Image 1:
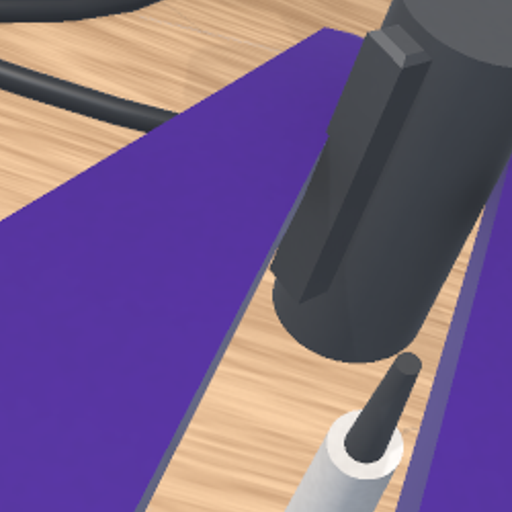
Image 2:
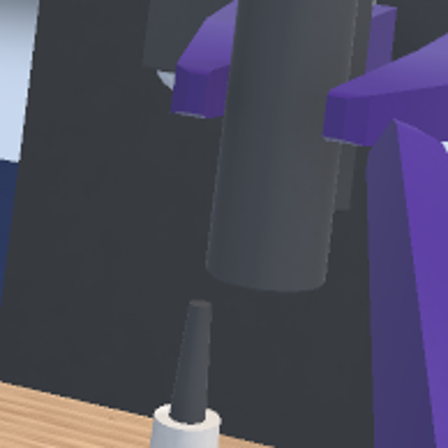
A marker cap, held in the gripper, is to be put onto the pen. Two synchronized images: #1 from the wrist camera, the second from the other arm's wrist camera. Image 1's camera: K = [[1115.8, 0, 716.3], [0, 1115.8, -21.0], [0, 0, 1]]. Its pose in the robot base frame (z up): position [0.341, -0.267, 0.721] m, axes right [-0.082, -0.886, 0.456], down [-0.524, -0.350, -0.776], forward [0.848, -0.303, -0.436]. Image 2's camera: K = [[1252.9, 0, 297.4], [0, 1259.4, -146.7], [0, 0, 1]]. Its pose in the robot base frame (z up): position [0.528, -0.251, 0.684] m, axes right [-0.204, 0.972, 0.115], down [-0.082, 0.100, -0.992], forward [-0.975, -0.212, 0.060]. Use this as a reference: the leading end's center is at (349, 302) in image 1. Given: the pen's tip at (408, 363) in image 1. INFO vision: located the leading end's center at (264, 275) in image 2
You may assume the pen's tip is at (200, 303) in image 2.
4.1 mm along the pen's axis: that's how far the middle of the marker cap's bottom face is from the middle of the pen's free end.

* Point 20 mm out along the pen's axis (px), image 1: (499, 194)
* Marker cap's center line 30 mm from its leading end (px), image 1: (486, 11)
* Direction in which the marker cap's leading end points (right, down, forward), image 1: [-0.45, 0.78, 0.44]
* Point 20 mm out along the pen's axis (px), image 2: (224, 102)
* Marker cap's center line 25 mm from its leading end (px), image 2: (295, 20)
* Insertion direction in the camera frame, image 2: [-0.12, 0.99, -0.06]
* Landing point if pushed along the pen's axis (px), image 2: (260, 317)
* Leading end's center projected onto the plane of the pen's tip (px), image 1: (333, 335)
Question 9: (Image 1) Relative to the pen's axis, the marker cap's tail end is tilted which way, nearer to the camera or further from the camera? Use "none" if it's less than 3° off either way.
none
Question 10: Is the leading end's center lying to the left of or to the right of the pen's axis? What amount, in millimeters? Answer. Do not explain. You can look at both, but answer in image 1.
Left, 6.4 mm
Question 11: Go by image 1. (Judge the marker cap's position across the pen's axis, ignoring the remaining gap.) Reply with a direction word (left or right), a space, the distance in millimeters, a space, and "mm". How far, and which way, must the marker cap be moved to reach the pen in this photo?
right 6.4 mm
